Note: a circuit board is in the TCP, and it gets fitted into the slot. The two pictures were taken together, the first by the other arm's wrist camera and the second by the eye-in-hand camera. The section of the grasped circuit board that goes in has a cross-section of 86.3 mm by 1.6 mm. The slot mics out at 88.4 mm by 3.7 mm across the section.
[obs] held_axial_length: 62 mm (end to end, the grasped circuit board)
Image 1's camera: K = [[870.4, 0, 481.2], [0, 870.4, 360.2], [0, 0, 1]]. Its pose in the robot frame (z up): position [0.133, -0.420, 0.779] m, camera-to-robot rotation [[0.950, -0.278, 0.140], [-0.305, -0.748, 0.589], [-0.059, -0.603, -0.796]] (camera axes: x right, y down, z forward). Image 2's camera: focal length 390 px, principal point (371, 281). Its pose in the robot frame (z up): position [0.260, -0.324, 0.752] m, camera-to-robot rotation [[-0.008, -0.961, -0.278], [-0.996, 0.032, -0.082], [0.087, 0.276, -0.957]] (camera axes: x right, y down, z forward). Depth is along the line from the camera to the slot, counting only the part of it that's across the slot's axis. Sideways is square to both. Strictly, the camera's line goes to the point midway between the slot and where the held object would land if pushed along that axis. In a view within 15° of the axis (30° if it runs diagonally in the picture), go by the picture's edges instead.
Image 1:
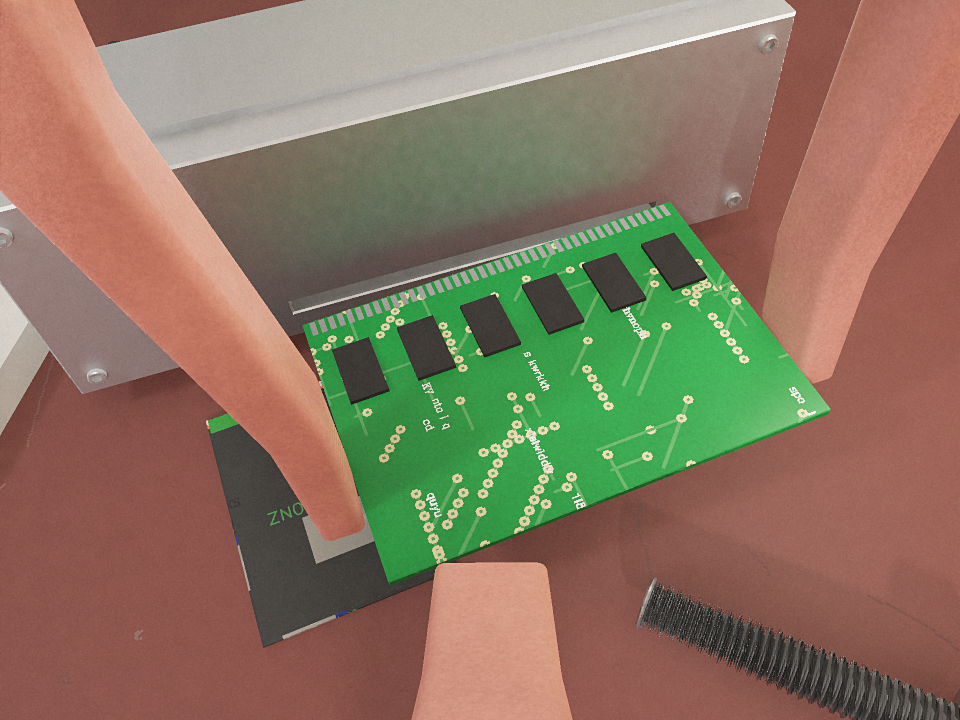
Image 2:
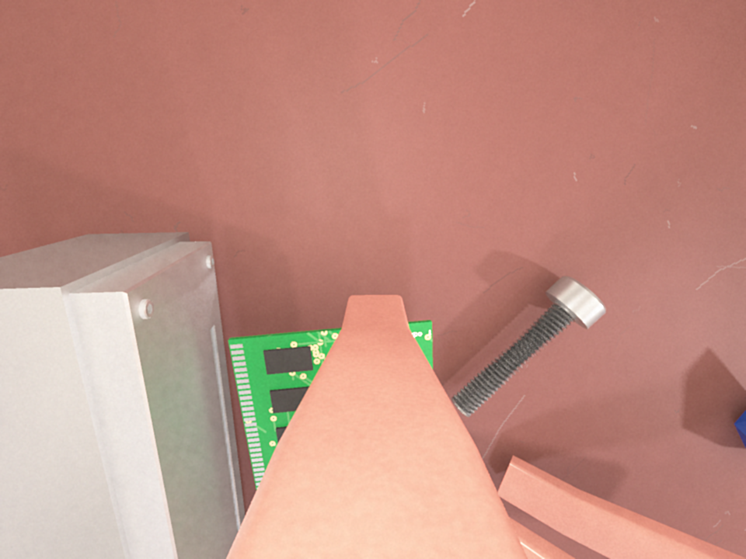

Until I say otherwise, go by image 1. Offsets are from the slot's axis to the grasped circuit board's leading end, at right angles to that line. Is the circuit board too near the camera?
Yes
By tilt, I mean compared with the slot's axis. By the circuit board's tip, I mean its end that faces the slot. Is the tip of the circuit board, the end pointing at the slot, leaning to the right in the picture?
No
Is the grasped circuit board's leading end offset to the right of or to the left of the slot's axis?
right
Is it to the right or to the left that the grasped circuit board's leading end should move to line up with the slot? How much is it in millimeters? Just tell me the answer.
1.9 mm left
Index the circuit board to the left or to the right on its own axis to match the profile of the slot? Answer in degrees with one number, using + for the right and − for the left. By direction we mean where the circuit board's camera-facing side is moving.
1.2
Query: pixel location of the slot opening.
(479, 256)
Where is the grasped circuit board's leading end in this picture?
(492, 263)
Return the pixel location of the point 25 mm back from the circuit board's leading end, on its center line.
(537, 345)
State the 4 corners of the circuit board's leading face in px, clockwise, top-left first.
(311, 321), (661, 204), (660, 209), (313, 326)
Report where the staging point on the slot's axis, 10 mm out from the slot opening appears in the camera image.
(493, 286)
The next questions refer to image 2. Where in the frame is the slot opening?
(227, 446)
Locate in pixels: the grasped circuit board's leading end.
(250, 456)
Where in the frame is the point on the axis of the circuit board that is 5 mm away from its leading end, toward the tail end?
(265, 454)
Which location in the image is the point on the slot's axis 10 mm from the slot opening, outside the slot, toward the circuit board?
(257, 444)
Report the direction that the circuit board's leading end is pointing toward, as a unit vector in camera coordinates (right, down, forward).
[-0.99, 0.08, -0.06]
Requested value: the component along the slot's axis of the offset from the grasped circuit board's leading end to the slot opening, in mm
9.0
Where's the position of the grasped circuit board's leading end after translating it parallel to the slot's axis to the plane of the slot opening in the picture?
(222, 457)
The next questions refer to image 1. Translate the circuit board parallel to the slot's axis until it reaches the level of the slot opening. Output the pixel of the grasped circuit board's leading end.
(480, 236)
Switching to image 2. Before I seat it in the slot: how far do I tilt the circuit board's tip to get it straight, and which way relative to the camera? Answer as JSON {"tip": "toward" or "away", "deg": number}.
{"tip": "toward", "deg": 2.2}
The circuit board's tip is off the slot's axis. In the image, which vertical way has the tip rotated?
Down
